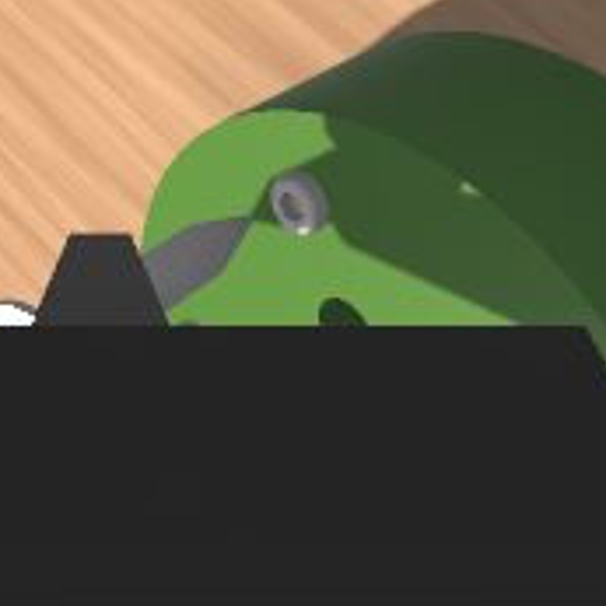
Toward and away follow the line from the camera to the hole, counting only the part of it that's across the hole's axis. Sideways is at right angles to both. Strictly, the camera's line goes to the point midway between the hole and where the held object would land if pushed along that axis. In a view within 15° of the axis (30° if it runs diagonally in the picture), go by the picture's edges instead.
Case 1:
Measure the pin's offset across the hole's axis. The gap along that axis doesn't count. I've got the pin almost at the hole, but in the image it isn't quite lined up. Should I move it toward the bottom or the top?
bottom

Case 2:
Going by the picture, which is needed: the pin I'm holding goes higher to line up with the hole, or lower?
lower

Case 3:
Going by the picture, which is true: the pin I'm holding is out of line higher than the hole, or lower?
higher

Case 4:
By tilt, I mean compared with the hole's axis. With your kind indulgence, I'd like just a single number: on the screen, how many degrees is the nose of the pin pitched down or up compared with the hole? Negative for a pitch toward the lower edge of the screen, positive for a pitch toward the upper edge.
+4°

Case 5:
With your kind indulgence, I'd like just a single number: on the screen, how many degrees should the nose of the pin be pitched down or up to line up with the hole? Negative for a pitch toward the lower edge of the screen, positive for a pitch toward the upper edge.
-4°

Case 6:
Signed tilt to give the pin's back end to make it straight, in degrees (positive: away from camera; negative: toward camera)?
+13°

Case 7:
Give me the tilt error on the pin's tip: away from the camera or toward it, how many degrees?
Away from the camera, 13°

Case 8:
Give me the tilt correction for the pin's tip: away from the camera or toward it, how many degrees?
Toward the camera, 13°

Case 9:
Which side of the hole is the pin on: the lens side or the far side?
the far side

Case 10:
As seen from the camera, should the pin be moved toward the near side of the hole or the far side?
near

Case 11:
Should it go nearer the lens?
Yes
